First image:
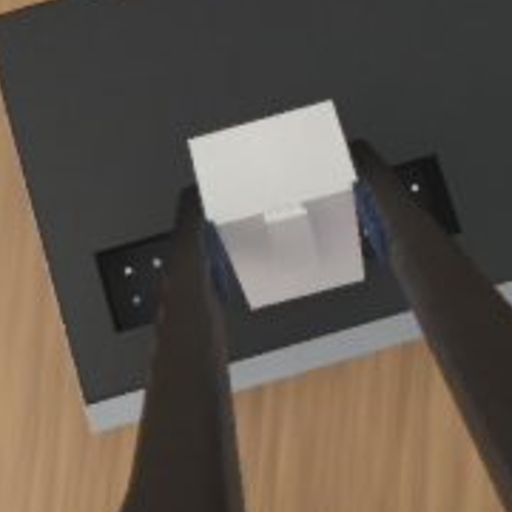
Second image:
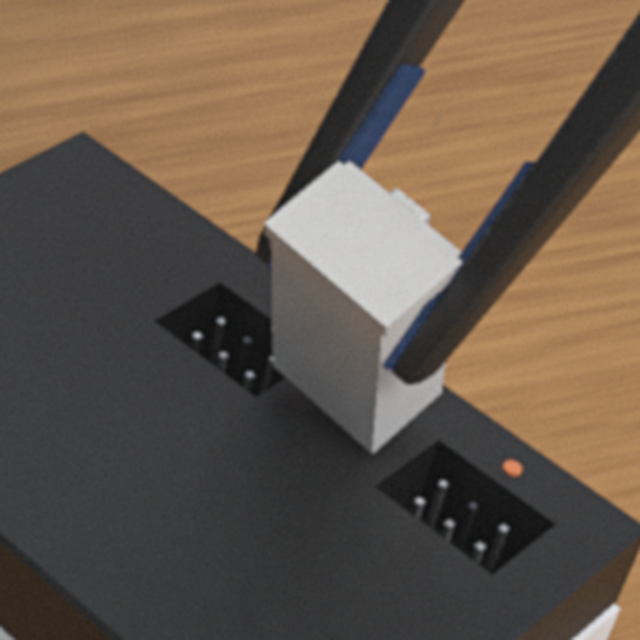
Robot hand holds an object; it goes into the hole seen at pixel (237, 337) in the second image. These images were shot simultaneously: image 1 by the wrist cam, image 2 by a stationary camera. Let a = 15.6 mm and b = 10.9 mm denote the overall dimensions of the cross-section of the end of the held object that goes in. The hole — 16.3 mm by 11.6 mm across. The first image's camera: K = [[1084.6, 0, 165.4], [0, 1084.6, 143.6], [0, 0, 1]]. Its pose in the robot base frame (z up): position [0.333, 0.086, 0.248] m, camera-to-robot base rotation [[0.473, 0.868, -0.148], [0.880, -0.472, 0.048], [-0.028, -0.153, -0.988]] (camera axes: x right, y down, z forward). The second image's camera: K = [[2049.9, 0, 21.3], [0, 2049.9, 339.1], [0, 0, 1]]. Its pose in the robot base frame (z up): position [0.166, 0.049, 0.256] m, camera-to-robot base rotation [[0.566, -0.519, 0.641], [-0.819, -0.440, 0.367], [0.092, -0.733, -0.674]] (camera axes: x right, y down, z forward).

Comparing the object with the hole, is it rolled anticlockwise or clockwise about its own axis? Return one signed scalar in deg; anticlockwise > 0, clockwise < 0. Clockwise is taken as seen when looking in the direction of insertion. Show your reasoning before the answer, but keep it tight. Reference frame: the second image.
Across its tip, its midline runs from (307,337) to (406,424)
Matched to the hole, that would run from (305,339) to (408,422)
So it's rolled about 3° clockwise
Answer: -3

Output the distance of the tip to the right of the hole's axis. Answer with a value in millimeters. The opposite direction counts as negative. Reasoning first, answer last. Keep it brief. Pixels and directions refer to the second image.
Tip at (356,380), hole at (237,337)
Gap along the axis ≈ 2.9 mm
Pushed straight in, it lands at (351,398)
Its miss has a component of 125.1 px to the right
Scale that way ≈ 8.73 px/mm
Offset = 125.1 / 8.73 = 14.3 mm
Answer: +14.3

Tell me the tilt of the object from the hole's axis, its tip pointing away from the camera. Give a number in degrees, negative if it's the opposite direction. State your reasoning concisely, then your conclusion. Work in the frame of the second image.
Tip at (356,380)
20 mm back along its center line: (361,289)
If it were straight, that would be at (394,245)
The difference has a component of 40.9 px nearer to the camera
At about 5.92 px/mm, that's 40.9 / 5.92 = 6.9 mm
Its tail end leans asin(6.9 / 20) = 20° that way, so its tip points further from the camera
Answer: +20

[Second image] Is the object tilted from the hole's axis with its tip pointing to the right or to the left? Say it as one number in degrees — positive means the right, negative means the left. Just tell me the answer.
+6

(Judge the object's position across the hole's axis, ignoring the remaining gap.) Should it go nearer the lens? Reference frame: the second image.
No

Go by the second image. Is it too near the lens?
Yes
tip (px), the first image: (297,258)
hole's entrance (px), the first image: (392,209)
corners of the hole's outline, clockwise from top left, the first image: (324,185), (435,153), (462,232), (349,265)
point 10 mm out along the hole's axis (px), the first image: (406,201)
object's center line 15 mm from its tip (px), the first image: (285,214)
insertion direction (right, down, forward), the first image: [0.03, 0.15, 0.99]
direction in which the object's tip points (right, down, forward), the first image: [0.21, 0.45, 0.87]
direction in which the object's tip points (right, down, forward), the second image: [0.11, 0.49, 0.86]
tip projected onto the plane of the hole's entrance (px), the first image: (296,259)
